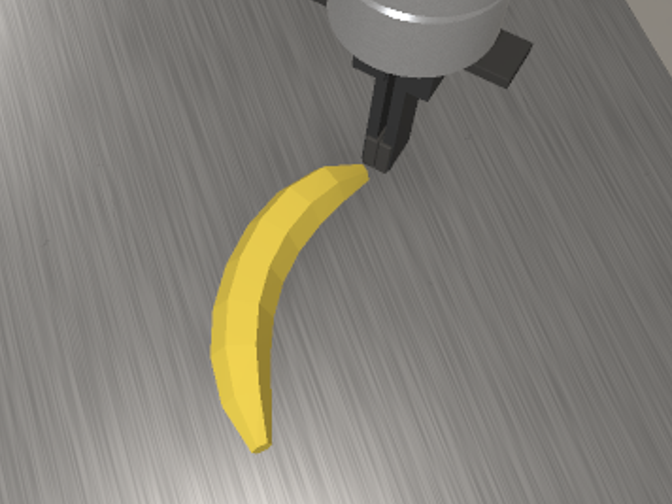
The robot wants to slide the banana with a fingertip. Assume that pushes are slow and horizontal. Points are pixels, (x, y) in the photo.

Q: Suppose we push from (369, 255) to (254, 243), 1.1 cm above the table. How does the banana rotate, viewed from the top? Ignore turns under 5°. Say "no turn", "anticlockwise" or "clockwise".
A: anticlockwise
